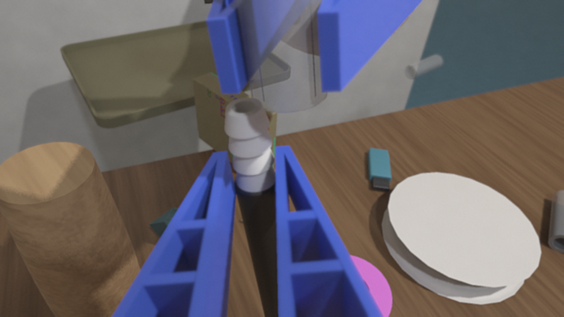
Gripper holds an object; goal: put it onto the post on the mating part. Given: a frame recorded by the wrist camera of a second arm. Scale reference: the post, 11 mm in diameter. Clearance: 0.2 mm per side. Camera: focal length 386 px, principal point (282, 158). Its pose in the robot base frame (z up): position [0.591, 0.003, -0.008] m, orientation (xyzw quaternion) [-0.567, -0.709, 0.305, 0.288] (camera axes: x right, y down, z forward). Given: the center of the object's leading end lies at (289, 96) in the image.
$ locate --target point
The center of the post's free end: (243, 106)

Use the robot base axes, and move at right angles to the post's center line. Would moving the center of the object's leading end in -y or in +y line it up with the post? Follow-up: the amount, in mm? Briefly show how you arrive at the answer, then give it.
Move right ≈ -10.5 mm, along [-0.29, 0.95, 0.15]
Move away from the camera ≈ 5.7 mm, along [-0.96, -0.29, -0.05]
y: -10.5 × 0.95 + 5.7 × -0.29 = -11.6 mm
Answer: -y, 11.6 mm

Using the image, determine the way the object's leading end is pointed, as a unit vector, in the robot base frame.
[0.09, 0.18, -0.98]

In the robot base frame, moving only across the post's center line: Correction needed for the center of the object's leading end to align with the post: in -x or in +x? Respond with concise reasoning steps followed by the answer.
Move right ≈ -10.5 mm, along [-0.29, 0.95, 0.15]
Move away from the camera ≈ 5.7 mm, along [-0.96, -0.29, -0.05]
x: -10.5 × -0.29 + 5.7 × -0.96 = -2.4 mm
Answer: -x

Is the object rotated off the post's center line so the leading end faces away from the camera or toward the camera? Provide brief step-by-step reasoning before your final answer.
Leading end at (289, 96)
10 mm back along its center line: (285, 51)
If it were straight, that would be at (285, 52)
The difference has a component of 2.0 px away from the camera
At about 2.05 px/mm, that's 2.0 / 2.05 = 1.0 mm
Its rear end leans asin(1.0 / 10) = 6° that way, so its leading end points toward the camera
Answer: toward

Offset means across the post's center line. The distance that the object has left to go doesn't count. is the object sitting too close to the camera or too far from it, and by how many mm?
too close to the camera, 5.7 mm

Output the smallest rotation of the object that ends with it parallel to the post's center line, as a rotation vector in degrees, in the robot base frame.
[-1, 5, 1]

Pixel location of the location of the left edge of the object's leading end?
(252, 101)

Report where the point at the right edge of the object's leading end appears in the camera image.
(326, 91)

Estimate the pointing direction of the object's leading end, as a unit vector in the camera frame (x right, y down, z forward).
[0.10, 0.83, 0.55]

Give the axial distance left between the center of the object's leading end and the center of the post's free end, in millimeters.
4.4 mm

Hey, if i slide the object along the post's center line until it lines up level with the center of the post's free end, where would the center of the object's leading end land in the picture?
(291, 113)
